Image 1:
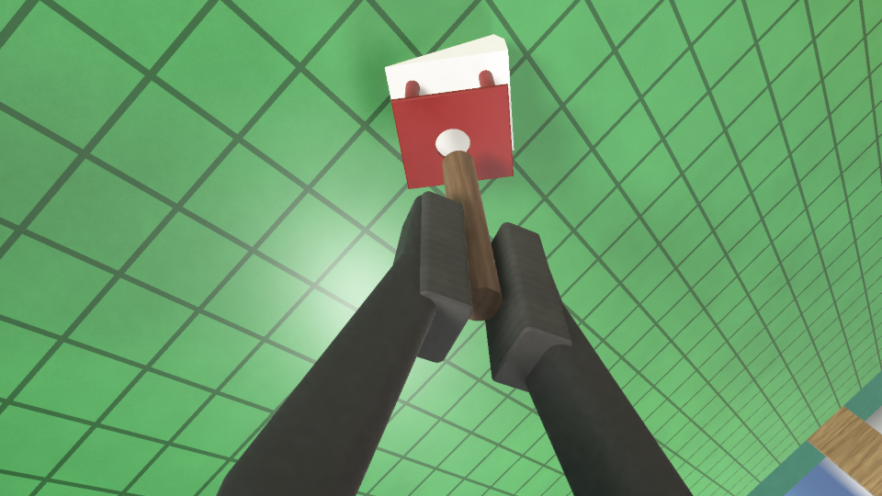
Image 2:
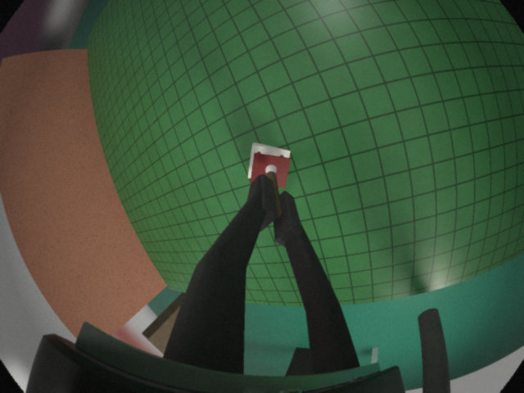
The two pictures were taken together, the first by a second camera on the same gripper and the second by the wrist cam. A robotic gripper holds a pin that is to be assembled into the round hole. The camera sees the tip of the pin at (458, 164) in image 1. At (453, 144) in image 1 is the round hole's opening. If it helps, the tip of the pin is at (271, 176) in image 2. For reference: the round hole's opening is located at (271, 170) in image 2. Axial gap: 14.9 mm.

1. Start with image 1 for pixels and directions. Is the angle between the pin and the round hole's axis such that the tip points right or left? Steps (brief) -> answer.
Tip at (458, 164)
50 mm back along its center line: (474, 266)
If it were straight, that would be at (467, 270)
The difference has a component of 7.2 px right
At about 4.25 px/mm, that's 7.2 / 4.25 = 1.7 mm
Its back end leans asin(1.7 / 50) = 2° that way, so its tip points left
=> Left

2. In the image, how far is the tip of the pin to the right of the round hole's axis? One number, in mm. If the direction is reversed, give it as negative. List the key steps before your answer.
Tip at (458, 164), round hole at (453, 144)
Gap along the axis ≈ 14.9 mm
Pushed straight in, it lands at (456, 142)
Its miss has a component of 3.4 px right
Scale that way ≈ 3.05 px/mm
Offset = 3.4 / 3.05 = 1.1 mm
=> 1.1

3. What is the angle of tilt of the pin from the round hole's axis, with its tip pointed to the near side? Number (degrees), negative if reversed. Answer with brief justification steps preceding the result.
If it were straight, the pin would be seen about 30° from end-on
It's seen about 29° from end-on
Its back end leans 30 - 29 = 1° to the near side, so its tip points to the far side
=> -1

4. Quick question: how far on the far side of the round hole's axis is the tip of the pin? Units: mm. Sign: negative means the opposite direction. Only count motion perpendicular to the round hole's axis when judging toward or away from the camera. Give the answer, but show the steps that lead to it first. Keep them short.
Image 1: tip at (458, 164), round hole at (453, 144)
Image 2: tip at (271, 176), round hole at (271, 170)
Let g be the gap along the axis, d the offset away from image 1's camera, and s the offset to the right in image 1
s ≈ 1.1 mm
In image 1 it looks 6.1 mm out along the axis: 0.47 g + 0.89 d - 0.01 s = 6.1
In image 2 it looks 5.3 mm out along the axis: 0.33 g - 0.86 d - 0.38 s = 5.3
Solving: g = 14.8 mm, d = -1.0 mm
=> -1.0
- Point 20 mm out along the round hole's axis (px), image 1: (455, 176)
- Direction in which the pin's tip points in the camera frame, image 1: [-0.05, -0.60, 0.80]
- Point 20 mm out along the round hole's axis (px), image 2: (272, 177)
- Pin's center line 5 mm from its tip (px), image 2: (271, 178)
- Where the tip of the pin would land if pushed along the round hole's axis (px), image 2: (270, 170)
